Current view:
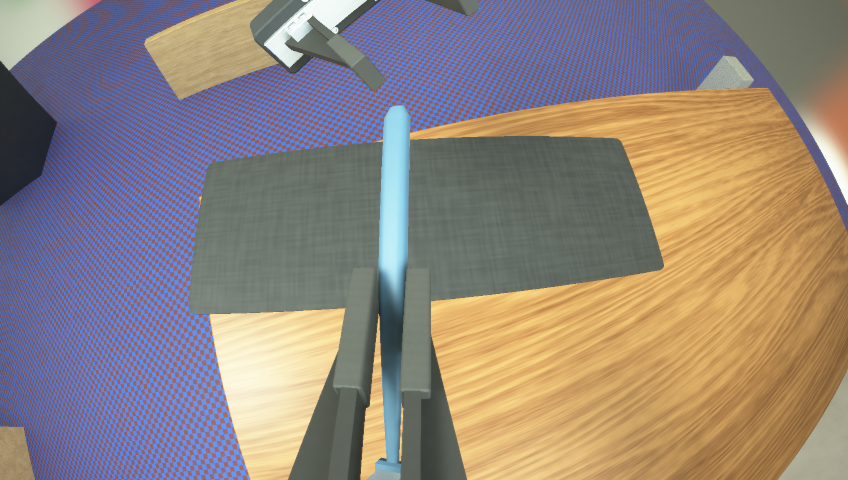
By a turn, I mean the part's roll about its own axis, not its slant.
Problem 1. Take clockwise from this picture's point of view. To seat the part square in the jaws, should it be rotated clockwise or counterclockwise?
Clockwise
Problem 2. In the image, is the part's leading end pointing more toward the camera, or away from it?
Away
